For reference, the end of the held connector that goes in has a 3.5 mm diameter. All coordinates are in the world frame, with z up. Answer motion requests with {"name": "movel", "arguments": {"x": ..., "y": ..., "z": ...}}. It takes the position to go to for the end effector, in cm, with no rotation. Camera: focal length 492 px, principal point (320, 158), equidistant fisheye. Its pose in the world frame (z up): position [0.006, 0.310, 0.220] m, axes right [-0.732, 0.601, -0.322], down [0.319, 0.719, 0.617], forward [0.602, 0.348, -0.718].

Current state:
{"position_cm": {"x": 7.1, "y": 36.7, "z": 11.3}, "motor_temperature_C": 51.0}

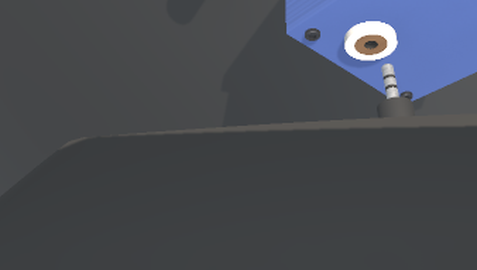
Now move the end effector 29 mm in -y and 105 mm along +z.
{"name": "movel", "arguments": {"x": 7.1, "y": 33.8, "z": 21.8}}

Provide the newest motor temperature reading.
51.0 C

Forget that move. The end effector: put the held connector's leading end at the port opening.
{"name": "movel", "arguments": {"x": 7.4, "y": 36.1, "z": 10.7}}
